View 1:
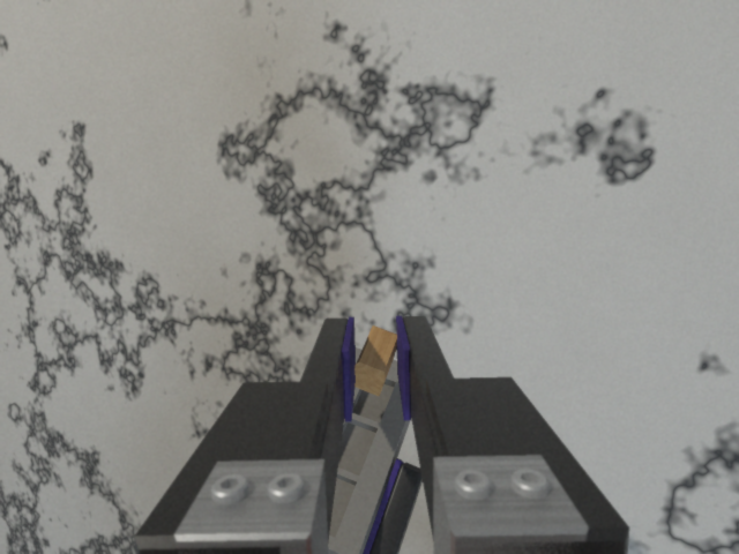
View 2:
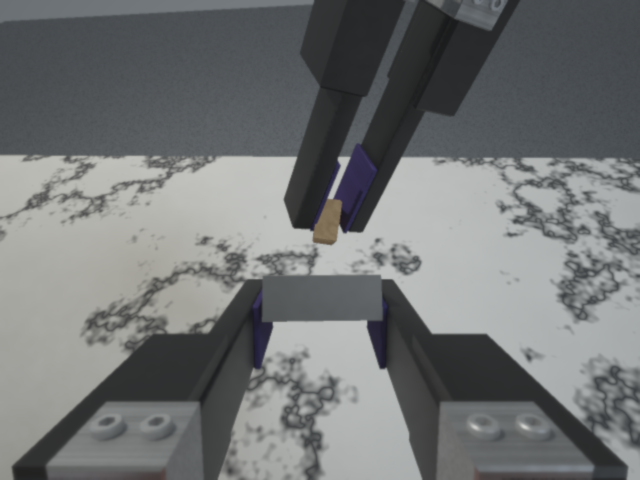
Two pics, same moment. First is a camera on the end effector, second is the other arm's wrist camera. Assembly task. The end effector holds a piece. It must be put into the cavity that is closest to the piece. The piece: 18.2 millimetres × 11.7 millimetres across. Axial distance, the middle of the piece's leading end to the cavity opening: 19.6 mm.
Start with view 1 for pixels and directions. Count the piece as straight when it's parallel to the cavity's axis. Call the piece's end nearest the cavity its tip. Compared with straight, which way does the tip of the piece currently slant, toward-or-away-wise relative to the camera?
Away from the camera
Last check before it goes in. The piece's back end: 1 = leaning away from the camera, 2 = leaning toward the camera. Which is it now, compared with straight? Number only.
2
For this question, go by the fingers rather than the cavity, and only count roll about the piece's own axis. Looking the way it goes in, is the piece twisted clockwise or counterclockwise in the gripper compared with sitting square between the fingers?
It's twisted clockwise in the gripper.
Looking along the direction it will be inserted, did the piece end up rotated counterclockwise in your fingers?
No
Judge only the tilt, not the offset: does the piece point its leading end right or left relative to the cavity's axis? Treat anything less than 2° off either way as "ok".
left
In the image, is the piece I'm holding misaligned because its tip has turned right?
No
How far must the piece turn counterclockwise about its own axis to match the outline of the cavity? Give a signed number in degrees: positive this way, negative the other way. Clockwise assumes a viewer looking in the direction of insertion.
-1
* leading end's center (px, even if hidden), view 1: [373, 372]
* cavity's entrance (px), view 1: [373, 396]
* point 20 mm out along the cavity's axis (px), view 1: [372, 373]
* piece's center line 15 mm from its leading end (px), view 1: [377, 356]
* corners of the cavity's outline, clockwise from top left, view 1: [367, 372], [396, 382], [380, 423], [349, 411]
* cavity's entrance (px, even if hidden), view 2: [324, 281]
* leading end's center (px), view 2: [323, 242]
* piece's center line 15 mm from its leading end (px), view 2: [327, 214]
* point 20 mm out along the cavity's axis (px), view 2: [323, 241]
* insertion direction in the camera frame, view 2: [0.01, 0.99, -0.14]
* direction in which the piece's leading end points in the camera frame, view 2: [-0.14, 0.99, -0.11]
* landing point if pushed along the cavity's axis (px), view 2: [324, 281]
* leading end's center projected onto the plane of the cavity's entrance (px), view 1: [373, 394]
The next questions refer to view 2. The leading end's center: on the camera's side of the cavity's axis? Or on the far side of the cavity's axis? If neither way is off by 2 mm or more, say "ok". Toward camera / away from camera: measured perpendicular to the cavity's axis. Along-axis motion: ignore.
ok
